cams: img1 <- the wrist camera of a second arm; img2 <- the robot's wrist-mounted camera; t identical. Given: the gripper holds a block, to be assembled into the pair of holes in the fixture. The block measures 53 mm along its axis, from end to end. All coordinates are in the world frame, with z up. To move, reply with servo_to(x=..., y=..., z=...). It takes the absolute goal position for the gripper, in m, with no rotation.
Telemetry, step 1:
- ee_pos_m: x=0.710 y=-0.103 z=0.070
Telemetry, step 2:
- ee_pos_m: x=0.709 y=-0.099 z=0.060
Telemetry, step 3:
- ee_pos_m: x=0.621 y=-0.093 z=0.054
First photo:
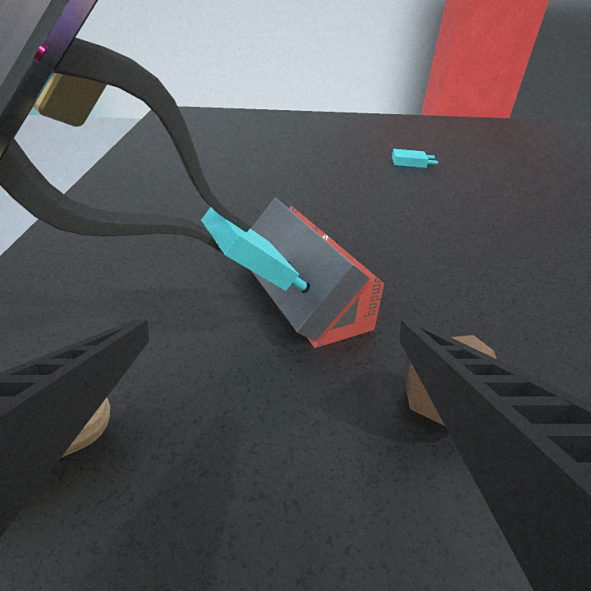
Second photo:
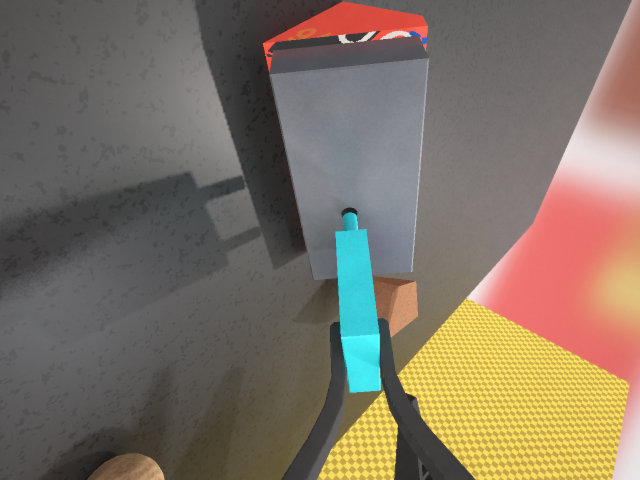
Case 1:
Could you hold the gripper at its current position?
servo_to(x=0.621, y=-0.093, z=0.054)
